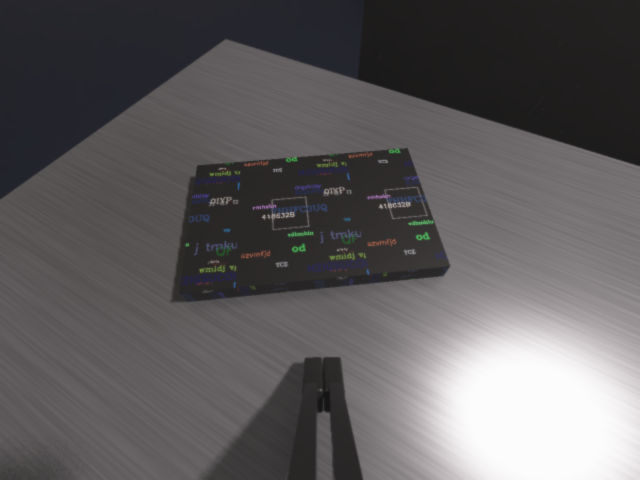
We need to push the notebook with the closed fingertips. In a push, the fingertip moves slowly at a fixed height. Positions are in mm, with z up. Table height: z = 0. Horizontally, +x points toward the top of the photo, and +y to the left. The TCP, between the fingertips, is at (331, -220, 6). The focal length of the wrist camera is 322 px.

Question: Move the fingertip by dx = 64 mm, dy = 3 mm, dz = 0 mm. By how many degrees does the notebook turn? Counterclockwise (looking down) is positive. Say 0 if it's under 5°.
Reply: 0

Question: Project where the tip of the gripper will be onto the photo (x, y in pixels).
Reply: (317, 246)
